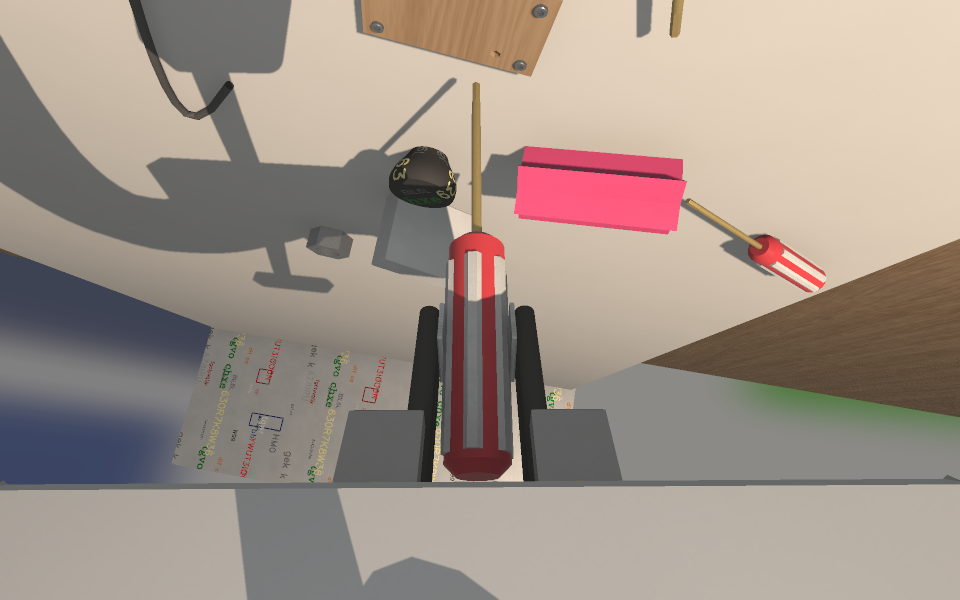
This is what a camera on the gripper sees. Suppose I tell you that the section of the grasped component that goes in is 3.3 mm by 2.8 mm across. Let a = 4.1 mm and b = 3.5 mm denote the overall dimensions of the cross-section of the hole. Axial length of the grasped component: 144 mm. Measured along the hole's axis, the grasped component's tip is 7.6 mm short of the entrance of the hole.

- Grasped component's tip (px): (476, 85)
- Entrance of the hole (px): (495, 54)
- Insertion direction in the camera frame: [0.17, -0.96, 0.23]
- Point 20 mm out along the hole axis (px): (486, 101)
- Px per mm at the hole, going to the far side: 1.9
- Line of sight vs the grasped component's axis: 39°
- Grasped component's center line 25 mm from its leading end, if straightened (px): (464, 143)
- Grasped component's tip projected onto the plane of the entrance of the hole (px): (479, 67)

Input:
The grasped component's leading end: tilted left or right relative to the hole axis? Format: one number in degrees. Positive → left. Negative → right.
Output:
8

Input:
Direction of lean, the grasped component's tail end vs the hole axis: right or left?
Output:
Right

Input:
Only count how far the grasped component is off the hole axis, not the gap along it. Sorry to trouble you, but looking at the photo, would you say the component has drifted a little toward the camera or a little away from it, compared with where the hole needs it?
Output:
away

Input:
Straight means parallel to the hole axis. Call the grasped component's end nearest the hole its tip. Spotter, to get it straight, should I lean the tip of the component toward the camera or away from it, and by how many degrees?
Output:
Toward the camera, 17°

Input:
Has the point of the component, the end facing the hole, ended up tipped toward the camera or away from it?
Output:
Away from it

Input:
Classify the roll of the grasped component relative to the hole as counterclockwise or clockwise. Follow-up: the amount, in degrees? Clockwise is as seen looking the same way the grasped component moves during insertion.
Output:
Hard to tell from this view: probably between 11° clockwise and 28° counterclockwise. I'd look again from closer, or from another side.
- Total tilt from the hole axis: 19°
